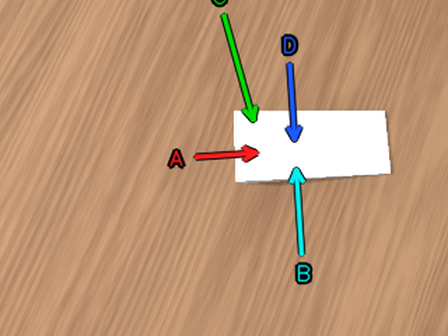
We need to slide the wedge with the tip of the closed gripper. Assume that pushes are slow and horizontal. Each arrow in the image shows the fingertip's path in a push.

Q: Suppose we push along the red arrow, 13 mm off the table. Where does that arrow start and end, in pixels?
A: From (196, 156) to (255, 153)

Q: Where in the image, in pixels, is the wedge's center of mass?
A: (295, 146)

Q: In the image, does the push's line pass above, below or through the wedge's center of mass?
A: Through it

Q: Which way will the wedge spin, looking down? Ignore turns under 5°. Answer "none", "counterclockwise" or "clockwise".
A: none
